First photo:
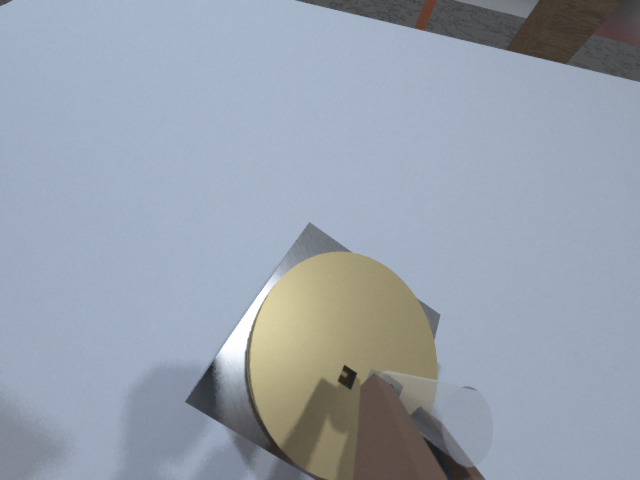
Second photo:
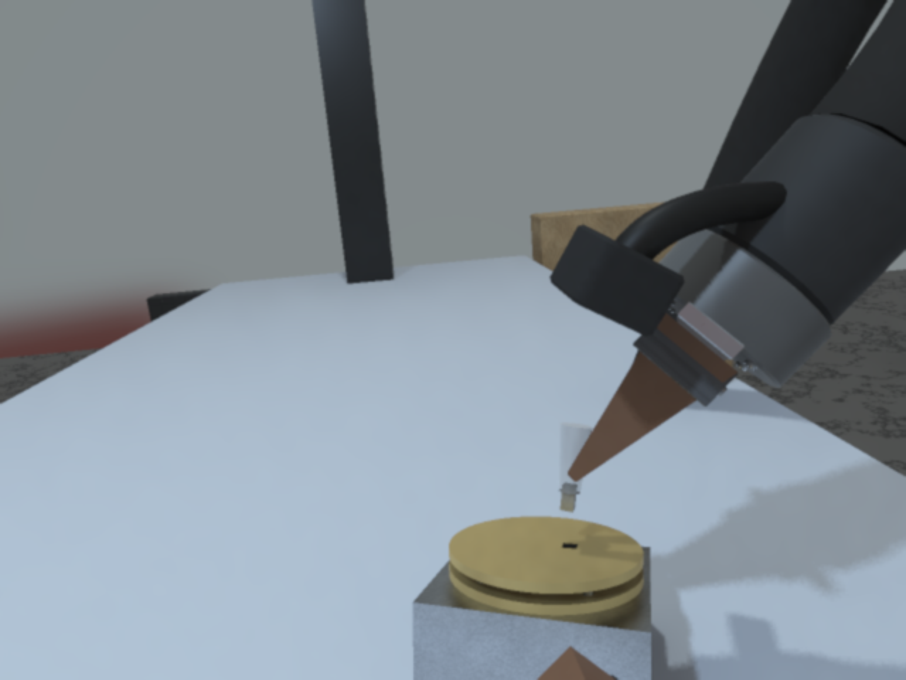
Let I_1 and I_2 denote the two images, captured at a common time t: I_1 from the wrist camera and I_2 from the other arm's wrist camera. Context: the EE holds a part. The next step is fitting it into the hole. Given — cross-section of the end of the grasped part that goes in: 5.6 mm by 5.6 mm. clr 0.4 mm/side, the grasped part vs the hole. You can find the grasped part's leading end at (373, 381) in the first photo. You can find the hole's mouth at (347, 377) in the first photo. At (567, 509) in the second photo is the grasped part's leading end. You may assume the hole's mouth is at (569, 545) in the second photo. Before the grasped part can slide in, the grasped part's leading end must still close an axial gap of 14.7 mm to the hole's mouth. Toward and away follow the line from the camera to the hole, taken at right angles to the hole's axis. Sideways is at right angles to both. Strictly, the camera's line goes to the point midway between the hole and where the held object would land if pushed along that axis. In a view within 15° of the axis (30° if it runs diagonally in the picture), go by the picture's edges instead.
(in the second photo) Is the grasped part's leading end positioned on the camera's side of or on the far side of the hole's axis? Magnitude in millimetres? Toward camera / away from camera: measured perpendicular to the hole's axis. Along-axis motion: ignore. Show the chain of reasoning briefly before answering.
The second photo: leading end at (567, 509), hole at (569, 545)
The first photo: leading end at (373, 381), hole at (347, 377)
Let g be the gap along the axis, d the offset away from the second photo's camera, and s the offset to the right in the second photo
s ≈ -0.8 mm
In the second photo it looks 14.6 mm out along the axis: 0.95 g + 0.32 d = 14.6
In the first photo it looks 8.5 mm out along the axis: 0.45 g + 0.88 d - 0.16 s = 8.5
Solving: g = 14.7 mm, d = 2.0 mm
=> Far side, 2.0 mm

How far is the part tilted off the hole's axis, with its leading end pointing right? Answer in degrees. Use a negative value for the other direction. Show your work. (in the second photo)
Leading end at (567, 509)
30 mm back along its center line: (574, 440)
If it were straight, that would be at (566, 439)
The difference has a component of 8.0 px right
At about 2.38 px/mm, that's 8.0 / 2.38 = 3.4 mm
Its tail end leans asin(3.4 / 30) = 7° that way, so its leading end points left
=> -7
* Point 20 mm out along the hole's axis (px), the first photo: (376, 383)
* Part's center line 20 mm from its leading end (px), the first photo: (413, 399)
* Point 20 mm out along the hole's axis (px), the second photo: (569, 498)
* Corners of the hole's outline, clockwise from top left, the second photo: (563, 542), (578, 544), (576, 549), (561, 547)
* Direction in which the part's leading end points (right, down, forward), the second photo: [-0.10, 0.99, 0.01]
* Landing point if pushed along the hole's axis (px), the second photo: (567, 544)
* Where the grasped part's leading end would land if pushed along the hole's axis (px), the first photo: (352, 376)
